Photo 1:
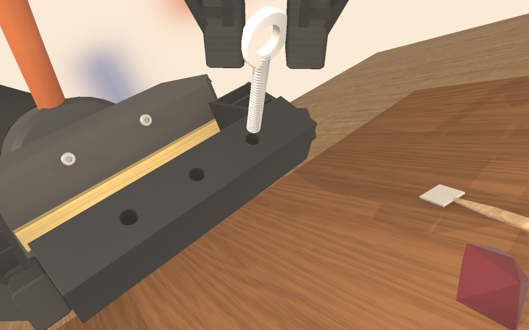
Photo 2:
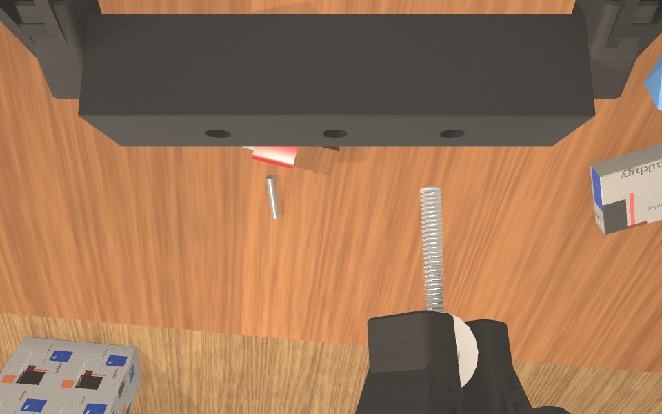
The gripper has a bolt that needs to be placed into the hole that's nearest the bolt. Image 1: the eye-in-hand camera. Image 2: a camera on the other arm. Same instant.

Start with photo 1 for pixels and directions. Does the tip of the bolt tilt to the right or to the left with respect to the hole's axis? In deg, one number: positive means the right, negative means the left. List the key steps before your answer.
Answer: Tip at (253, 128)
30 mm back along its center line: (265, 34)
If it were straight, that would be at (264, 34)
The difference has a component of 0.3 px to the right
At about 4.49 px/mm, that's 0.3 / 4.49 = 0.1 mm
Its back end leans asin(0.1 / 30) = 0° that way
Answer: 0
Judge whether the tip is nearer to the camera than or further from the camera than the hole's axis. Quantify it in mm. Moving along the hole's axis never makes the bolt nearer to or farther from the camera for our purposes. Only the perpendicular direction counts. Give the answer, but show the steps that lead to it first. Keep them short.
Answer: Photo 1: tip at (253, 128), hole at (252, 139)
Photo 2: tip at (430, 188), hole at (452, 133)
Let g be the gap along the axis, d the offset away from photo 1's camera, and s the offset to the right in photo 1
s ≈ -0.2 mm
In photo 1 it looks 3.0 mm out along the axis: 0.68 g + 0.73 d = 3.0
In photo 2 it looks 9.8 mm out along the axis: 0.95 g - 0.15 d + 0.28 s = 9.8
Solving: g = 9.6 mm, d = -4.8 mm
Answer: 4.8 mm nearer
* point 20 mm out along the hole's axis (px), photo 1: (258, 88)
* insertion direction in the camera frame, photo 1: [-0.12, 0.64, 0.76]
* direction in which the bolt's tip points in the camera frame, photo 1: [-0.12, 0.64, 0.76]
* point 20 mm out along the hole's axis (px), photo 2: (457, 242)
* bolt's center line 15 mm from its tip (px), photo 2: (433, 270)
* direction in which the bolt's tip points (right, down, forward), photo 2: [0.00, -0.98, 0.19]
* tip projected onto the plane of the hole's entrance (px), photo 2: (428, 139)
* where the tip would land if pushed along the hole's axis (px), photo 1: (250, 150)
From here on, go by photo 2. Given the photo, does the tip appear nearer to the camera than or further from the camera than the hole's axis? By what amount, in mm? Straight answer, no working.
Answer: 2.2 mm further
